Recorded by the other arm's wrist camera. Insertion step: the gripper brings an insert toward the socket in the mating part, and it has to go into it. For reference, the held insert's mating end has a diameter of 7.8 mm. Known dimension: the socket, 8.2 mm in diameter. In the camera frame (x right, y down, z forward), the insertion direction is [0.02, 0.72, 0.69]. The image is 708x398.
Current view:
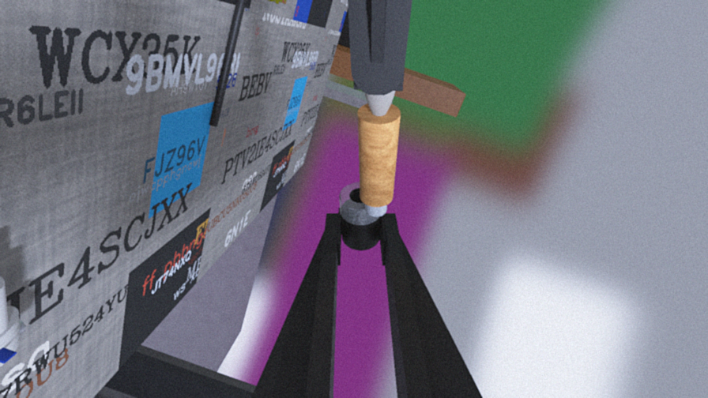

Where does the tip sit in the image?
(376,209)

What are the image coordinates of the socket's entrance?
(360,195)

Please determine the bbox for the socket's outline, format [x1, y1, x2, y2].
[350, 188, 371, 202]

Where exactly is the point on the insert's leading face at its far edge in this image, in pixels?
(375,202)

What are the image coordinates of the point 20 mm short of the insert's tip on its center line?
(377,167)

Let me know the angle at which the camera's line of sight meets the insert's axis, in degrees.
44.9

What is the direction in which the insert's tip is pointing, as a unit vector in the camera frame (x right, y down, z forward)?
[0.02, 0.72, 0.69]

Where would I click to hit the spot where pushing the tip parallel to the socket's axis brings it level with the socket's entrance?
(375,210)

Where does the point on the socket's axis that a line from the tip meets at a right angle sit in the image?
(360,194)

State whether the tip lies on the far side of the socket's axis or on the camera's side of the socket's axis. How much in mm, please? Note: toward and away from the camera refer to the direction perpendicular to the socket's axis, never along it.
8.4 mm to the camera's side

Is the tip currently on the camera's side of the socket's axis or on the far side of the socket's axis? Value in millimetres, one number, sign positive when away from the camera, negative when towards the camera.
-8.4

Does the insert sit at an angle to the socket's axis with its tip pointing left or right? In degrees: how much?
0.0 degrees

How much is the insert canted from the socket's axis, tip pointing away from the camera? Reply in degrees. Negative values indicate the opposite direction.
0.0

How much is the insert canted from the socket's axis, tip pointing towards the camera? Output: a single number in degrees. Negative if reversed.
0.0
